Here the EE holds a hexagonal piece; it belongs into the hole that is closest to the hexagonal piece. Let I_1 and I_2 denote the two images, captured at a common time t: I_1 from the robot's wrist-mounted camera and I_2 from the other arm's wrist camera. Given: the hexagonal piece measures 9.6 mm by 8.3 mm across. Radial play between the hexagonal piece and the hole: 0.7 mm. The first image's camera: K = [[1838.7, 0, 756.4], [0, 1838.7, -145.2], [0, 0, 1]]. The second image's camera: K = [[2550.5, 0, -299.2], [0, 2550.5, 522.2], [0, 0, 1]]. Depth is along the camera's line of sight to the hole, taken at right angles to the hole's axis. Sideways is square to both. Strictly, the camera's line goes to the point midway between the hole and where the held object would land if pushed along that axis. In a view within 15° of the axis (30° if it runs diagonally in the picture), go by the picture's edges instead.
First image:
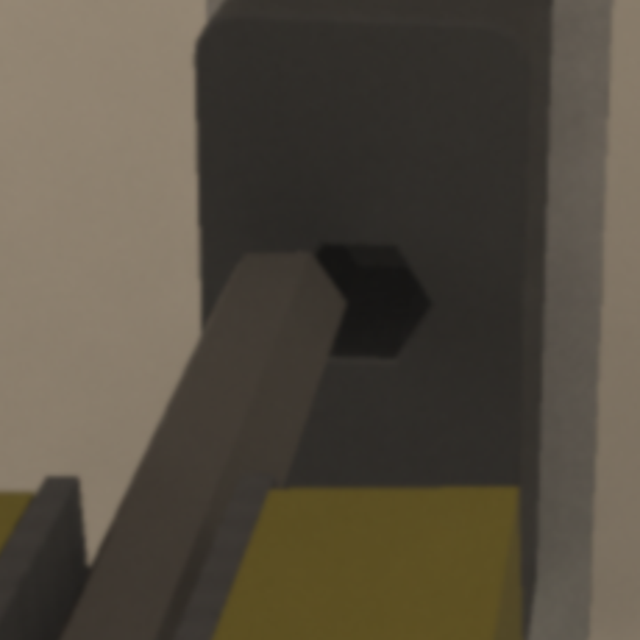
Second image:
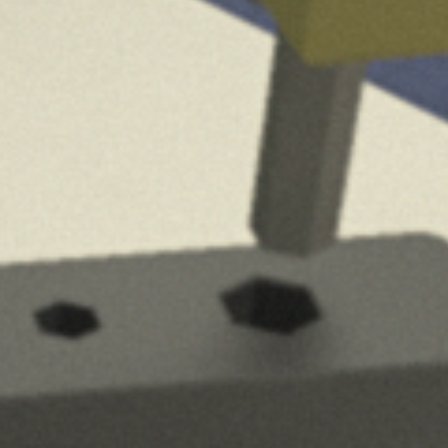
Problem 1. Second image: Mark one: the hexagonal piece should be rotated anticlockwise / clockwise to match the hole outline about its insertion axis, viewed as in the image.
clockwise
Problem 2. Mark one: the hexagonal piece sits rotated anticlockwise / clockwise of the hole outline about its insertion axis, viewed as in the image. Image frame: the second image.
anticlockwise
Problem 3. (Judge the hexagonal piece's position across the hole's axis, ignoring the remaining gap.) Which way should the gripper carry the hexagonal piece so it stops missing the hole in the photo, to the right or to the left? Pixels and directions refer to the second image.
It should carry it to the left.
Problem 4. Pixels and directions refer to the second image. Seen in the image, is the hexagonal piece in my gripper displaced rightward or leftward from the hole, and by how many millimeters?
Rightward, 1 mm
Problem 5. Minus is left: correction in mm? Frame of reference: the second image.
-1 mm
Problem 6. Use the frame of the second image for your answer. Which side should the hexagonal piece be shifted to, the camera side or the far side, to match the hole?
The camera side, 5 mm.
